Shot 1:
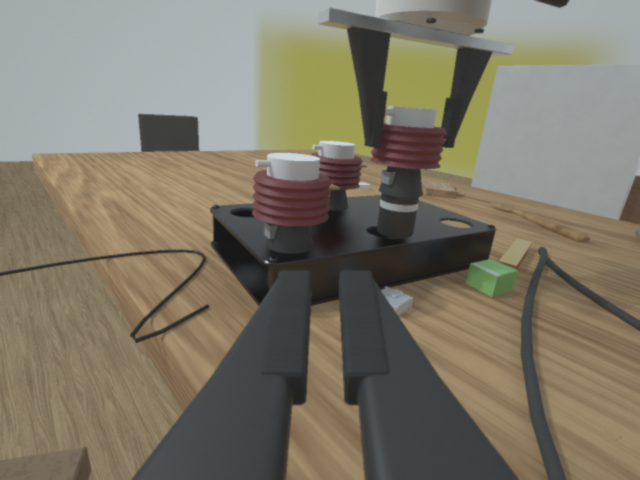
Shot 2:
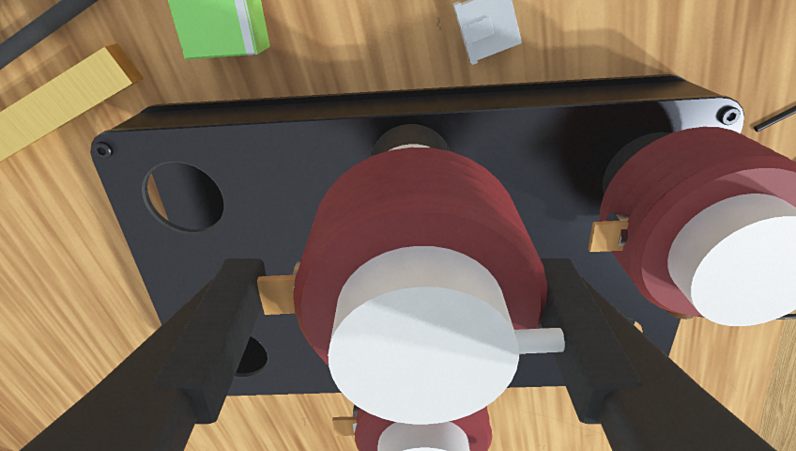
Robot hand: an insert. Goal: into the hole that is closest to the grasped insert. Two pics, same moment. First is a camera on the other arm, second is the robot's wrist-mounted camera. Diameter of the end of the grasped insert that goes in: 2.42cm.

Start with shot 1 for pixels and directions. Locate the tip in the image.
(394, 232)
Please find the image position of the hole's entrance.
(384, 231)
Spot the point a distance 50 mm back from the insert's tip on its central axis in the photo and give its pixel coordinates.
(405, 156)
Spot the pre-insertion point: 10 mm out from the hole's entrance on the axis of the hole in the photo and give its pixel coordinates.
(386, 218)
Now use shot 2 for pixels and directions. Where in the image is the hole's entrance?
(411, 188)
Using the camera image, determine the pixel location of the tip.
(410, 162)
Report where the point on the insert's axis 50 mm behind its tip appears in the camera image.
(416, 256)
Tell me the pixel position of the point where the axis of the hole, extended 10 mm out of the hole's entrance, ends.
(411, 202)
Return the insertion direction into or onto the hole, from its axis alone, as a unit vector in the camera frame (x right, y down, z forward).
[0.02, -0.50, 0.87]
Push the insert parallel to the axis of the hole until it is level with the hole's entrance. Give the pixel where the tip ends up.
(410, 158)
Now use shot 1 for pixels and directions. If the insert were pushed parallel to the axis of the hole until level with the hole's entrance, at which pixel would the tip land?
(394, 236)
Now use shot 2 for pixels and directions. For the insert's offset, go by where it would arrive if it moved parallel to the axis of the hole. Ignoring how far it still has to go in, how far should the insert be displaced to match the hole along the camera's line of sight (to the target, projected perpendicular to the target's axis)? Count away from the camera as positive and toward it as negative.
+9.9 mm
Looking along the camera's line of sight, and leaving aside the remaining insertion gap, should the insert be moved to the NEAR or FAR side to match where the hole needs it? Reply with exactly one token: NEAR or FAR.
FAR
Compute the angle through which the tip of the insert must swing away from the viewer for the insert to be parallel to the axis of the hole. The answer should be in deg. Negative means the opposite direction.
0
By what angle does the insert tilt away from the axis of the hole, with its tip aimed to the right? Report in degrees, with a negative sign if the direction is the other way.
-1
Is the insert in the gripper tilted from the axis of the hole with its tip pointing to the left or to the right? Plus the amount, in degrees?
Left, 1°
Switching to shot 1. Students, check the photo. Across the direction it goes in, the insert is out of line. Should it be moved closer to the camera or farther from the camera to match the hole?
Farther
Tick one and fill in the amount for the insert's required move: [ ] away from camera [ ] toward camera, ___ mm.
Away from camera, 7.4 mm
